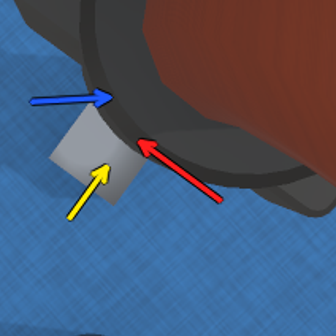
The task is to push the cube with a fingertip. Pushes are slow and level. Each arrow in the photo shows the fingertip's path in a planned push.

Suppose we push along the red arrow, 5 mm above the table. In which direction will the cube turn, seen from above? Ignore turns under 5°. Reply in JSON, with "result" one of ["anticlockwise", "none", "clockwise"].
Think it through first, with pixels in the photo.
The push goes from [219, 200] to [140, 142].
In the photo, it goes mostly left.
The center of mass is at [103, 148].
The push's line passes above the center of mass.
Pushing left, above the center of mass, turns it counterclockwise.
Answer: {"result": "anticlockwise"}
